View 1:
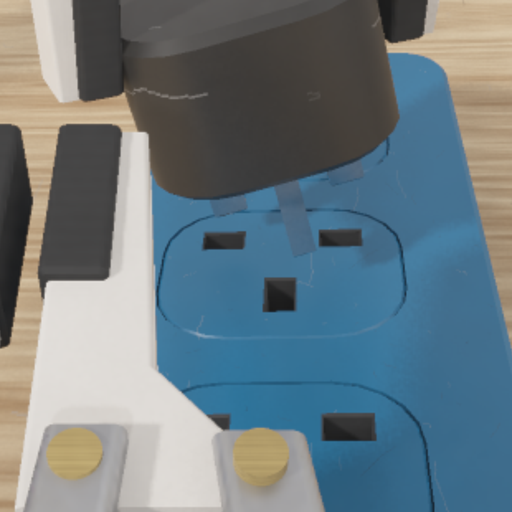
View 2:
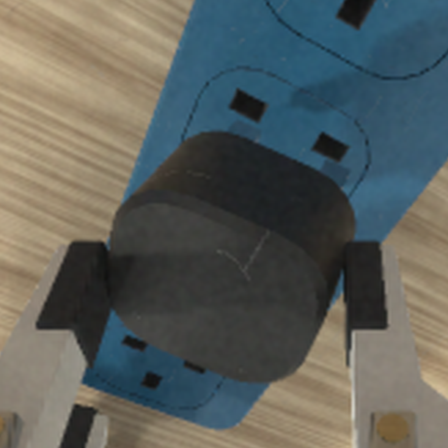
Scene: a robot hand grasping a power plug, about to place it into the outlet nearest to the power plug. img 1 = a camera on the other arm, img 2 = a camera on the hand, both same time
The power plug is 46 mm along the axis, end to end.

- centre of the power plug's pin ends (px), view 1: (295, 220)
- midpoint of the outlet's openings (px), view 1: (280, 269)
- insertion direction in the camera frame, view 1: [0.08, 0.83, 0.55]
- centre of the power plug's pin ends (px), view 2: (280, 184)
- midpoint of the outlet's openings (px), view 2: (273, 157)
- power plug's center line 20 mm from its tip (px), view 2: (253, 228)
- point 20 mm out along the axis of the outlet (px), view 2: (262, 204)
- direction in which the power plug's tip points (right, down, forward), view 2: [0.23, -0.60, 0.76]
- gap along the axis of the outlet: 1.03 cm
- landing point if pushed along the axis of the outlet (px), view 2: (285, 161)
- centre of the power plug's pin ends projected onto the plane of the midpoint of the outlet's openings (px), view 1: (297, 267)
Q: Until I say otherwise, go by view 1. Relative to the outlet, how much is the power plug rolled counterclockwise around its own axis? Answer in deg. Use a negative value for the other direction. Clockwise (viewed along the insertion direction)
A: 9
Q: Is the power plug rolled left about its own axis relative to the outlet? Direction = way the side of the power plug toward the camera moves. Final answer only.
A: no
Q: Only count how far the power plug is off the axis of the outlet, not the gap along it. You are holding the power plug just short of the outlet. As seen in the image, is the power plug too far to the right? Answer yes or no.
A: Yes
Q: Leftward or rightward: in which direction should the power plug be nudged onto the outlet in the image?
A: Leftward
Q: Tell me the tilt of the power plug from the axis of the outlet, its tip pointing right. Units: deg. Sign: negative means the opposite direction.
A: 11
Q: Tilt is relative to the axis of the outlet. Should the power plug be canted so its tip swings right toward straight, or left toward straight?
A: Left
